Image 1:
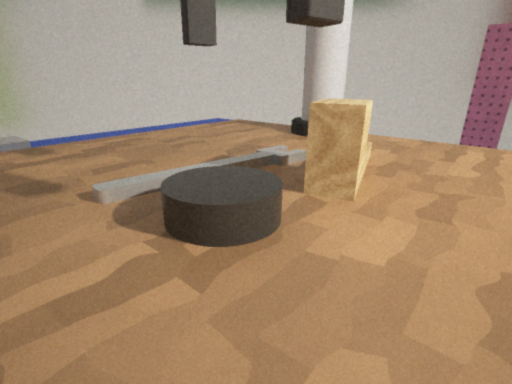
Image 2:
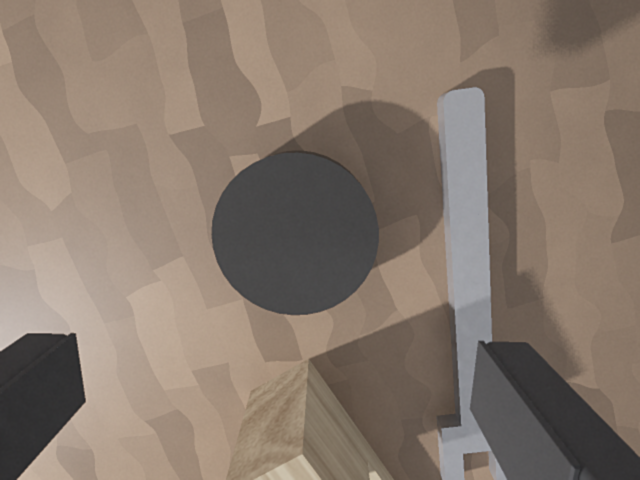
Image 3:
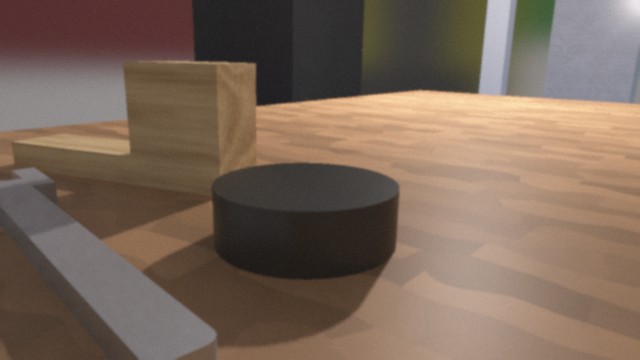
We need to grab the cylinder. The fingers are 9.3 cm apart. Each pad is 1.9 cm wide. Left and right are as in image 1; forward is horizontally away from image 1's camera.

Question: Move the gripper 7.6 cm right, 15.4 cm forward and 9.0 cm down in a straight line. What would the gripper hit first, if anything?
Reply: The stepped wooden block
